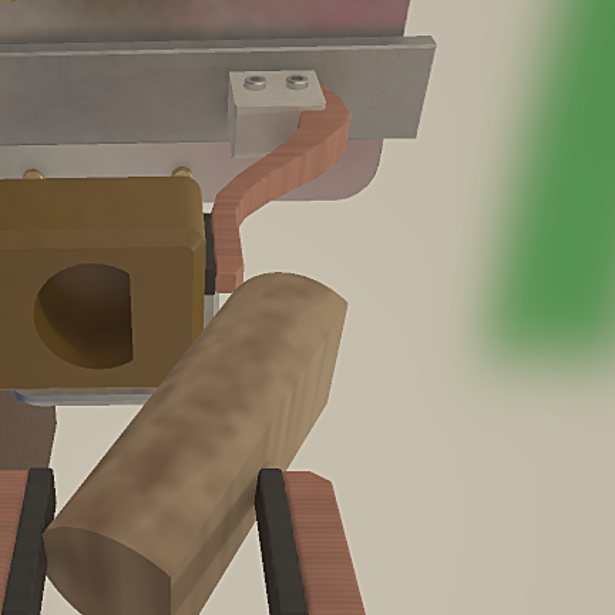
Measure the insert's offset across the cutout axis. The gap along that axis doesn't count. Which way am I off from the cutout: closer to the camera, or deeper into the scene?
Closer to the camera.
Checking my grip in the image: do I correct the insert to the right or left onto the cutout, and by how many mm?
Left, 23 mm
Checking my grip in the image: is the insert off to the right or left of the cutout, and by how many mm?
Right, 23 mm
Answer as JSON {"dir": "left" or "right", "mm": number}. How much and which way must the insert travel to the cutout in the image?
{"dir": "left", "mm": 23}
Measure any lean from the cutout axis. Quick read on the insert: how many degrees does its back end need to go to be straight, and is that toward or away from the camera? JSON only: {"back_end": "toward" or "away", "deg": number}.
{"back_end": "toward", "deg": 5}
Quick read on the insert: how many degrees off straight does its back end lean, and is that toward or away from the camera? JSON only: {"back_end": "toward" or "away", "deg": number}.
{"back_end": "away", "deg": 5}
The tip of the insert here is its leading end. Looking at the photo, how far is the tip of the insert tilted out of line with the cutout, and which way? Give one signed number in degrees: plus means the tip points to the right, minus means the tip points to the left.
30°
